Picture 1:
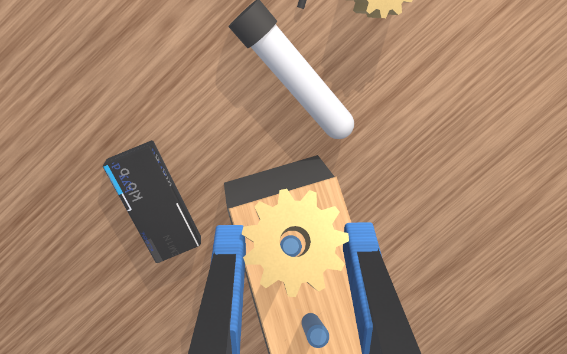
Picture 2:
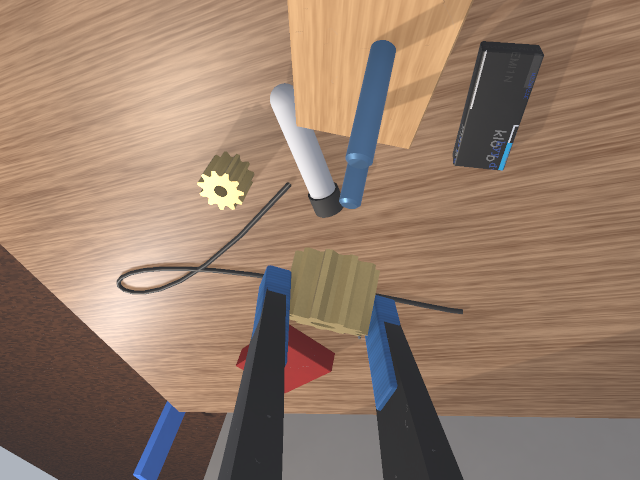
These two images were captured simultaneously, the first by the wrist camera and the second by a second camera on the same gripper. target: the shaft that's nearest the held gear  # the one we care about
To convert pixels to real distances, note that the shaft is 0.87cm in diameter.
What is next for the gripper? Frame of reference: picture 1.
It's lined up and straight, so slide it straight on.
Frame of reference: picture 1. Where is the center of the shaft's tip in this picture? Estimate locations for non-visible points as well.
(290, 246)
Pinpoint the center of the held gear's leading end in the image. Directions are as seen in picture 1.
(292, 243)
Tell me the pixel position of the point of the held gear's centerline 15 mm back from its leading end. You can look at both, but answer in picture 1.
(293, 242)
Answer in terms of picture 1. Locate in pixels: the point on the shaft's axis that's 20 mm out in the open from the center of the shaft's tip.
(292, 244)
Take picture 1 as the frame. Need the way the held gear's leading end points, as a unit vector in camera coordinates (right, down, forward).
[-0.02, 0.16, 0.99]
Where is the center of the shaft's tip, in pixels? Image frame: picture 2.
(349, 205)
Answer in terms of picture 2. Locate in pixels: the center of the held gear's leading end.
(337, 262)
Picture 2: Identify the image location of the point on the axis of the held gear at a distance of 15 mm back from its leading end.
(328, 301)
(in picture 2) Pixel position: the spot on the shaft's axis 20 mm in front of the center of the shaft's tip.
(338, 254)
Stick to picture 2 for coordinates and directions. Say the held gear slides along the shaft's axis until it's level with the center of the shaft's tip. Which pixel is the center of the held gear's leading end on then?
(349, 206)
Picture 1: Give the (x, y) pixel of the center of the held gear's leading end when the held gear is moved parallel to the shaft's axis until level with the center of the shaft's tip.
(290, 245)
